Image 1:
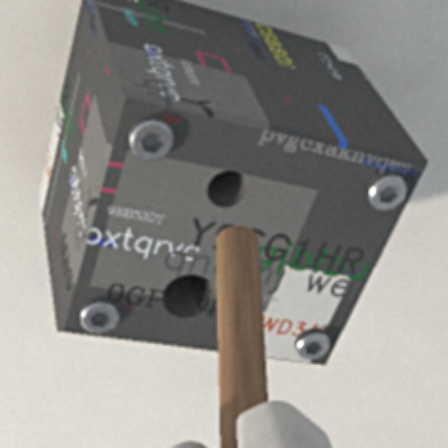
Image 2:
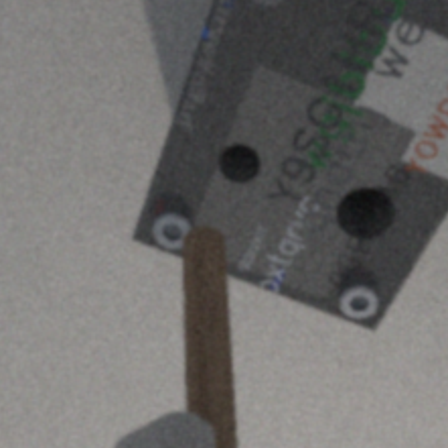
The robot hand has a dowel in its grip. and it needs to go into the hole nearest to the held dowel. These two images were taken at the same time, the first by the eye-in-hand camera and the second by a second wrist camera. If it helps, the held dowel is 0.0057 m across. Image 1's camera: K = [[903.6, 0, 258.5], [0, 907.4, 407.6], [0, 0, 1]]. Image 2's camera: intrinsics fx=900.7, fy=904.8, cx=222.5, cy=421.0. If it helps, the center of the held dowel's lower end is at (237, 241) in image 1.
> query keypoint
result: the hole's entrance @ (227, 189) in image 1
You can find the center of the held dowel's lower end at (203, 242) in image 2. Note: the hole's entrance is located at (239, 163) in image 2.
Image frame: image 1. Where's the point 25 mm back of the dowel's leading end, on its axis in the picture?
(243, 392)
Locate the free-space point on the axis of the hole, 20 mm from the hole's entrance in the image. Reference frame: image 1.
(258, 267)
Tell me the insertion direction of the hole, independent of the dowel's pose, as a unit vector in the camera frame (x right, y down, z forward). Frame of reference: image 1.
[-0.23, -0.68, 0.69]
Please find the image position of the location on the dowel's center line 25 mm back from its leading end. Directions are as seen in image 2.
(210, 393)
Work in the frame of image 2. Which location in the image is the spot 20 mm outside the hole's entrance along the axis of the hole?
(224, 236)
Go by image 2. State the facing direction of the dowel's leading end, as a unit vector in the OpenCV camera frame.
[-0.04, -0.80, 0.60]
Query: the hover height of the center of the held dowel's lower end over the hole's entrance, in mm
18 mm
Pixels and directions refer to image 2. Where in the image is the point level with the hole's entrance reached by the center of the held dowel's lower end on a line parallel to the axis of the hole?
(219, 178)
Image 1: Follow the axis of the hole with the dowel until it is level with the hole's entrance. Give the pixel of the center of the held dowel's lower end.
(210, 173)
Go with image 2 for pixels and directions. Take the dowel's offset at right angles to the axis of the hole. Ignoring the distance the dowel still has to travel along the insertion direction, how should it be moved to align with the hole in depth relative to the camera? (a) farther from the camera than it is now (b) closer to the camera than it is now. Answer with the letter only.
b
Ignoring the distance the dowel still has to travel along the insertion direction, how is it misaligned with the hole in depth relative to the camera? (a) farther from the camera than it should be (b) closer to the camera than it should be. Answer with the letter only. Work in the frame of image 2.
a
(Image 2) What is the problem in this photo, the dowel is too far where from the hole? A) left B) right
A
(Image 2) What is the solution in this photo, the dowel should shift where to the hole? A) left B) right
B
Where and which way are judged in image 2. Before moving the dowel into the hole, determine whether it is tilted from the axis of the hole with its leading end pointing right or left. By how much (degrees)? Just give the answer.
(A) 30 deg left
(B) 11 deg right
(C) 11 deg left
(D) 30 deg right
C
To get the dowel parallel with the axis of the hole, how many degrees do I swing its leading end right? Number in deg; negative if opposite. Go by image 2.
11
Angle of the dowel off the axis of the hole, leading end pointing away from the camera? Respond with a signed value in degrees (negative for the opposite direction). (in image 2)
-9
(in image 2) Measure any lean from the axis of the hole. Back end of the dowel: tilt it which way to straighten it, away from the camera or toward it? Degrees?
Toward the camera, 9°
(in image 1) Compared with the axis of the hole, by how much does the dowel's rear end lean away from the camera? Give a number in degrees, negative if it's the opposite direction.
5
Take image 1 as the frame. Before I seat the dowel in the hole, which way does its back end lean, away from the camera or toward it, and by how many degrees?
Away from the camera, by 5 degrees.
